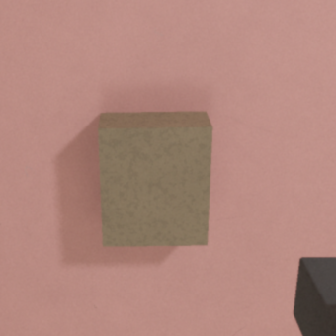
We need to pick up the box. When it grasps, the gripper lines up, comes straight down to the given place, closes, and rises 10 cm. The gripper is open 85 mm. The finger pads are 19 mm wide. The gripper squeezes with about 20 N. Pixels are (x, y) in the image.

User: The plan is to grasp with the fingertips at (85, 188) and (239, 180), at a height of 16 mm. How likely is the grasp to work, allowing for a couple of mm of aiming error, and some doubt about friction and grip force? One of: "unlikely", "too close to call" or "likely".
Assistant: likely
